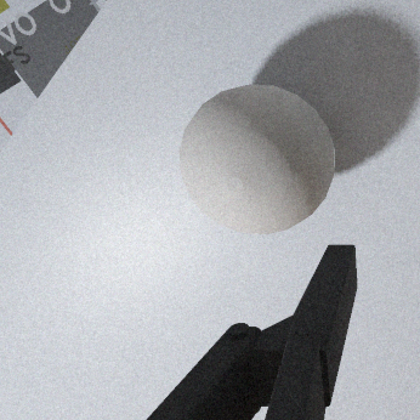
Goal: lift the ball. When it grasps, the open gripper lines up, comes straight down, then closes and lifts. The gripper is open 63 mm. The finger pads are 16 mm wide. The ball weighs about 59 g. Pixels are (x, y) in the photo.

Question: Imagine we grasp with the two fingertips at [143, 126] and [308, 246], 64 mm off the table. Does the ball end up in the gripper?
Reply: No
